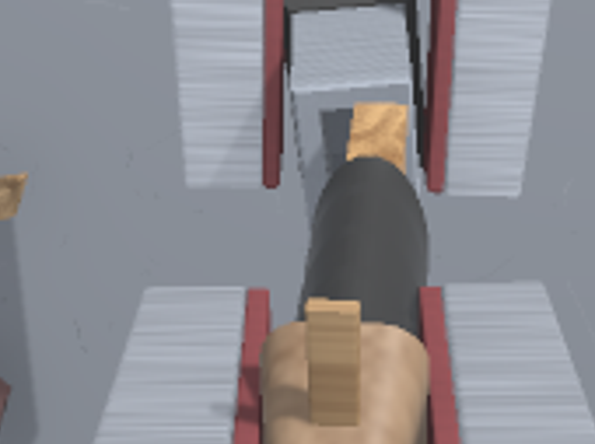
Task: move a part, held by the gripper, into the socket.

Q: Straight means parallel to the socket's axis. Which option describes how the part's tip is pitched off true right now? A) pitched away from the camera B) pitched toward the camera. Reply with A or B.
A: B

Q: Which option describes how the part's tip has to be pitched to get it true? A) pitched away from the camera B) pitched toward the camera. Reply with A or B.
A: A

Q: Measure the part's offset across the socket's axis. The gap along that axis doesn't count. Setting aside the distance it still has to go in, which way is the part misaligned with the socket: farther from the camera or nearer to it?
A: Nearer

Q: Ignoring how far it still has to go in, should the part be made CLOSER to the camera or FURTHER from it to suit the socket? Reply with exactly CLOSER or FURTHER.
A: FURTHER
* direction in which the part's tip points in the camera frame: [0.08, -0.64, 0.77]

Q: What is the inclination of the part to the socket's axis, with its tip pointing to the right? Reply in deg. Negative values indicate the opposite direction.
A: 5.8

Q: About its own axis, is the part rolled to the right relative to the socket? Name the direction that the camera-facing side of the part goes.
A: yes

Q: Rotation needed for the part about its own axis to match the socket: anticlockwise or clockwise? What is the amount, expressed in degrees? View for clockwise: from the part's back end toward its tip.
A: anticlockwise, 4.6 degrees
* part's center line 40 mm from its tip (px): x=350, y=421
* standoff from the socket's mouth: 1 mm
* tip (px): x=381, y=156

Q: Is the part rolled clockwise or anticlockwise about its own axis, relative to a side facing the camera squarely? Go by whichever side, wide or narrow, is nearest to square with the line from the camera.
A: anticlockwise
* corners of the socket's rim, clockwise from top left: x=319, y=110, x=388, y=104, x=398, y=227, x=333, y=233
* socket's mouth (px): x=359, y=170

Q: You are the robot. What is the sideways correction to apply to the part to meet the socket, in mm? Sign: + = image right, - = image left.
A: -2 mm
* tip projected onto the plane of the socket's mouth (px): x=380, y=149
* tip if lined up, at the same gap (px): x=360, y=177
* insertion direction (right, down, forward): [-0.02, -0.60, 0.80]
